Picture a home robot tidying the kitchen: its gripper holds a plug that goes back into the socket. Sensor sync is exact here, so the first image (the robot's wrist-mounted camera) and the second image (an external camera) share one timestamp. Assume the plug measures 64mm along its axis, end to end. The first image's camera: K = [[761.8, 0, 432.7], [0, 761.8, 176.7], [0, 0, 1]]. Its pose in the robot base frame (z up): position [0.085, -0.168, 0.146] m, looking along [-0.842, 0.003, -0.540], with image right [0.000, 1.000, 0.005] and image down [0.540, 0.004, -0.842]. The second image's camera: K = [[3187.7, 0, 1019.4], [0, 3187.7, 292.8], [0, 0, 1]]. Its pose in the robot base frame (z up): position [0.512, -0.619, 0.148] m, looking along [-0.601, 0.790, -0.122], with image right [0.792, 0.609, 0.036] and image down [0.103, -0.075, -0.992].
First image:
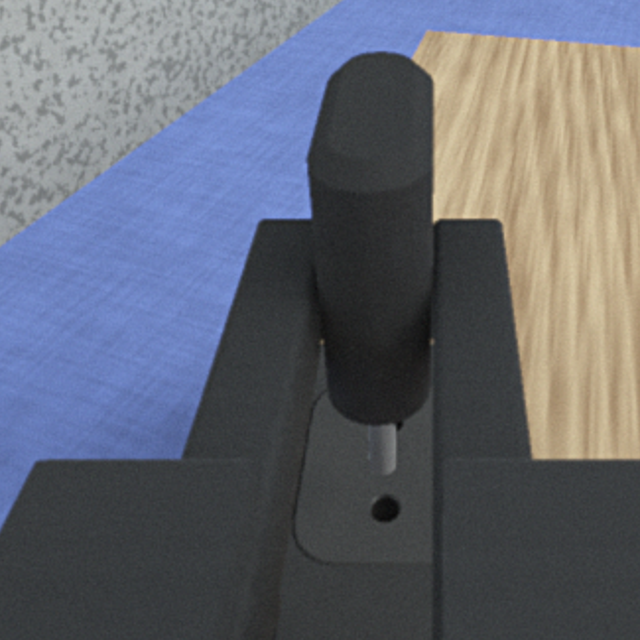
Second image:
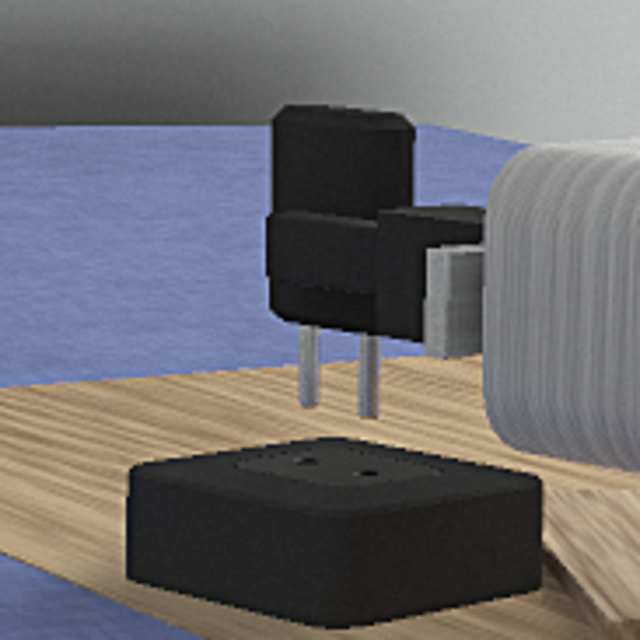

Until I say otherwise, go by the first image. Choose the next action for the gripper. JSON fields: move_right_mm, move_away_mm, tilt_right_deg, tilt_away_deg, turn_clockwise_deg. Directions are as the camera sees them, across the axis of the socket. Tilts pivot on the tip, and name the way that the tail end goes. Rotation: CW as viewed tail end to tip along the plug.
{"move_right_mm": 0.0, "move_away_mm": 0.2, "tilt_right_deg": 0, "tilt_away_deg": 0, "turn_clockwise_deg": 0}

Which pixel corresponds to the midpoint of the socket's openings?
(387, 462)

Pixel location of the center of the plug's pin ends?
(386, 420)

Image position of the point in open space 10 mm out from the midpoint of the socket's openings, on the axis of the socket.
(386, 426)

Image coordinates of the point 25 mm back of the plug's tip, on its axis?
(382, 316)

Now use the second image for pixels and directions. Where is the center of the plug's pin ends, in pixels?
(338, 411)

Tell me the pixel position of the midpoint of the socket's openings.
(337, 467)

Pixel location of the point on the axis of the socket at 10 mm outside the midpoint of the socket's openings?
(338, 420)

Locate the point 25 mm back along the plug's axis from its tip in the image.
(340, 294)

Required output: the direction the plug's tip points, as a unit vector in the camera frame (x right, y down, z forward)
[-0.04, 0.99, 0.12]

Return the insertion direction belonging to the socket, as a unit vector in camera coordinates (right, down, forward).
[-0.04, 0.99, 0.12]

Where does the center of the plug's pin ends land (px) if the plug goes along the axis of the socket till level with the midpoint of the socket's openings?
(338, 467)

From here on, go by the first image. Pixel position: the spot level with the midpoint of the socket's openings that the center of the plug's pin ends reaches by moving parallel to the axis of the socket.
(387, 463)
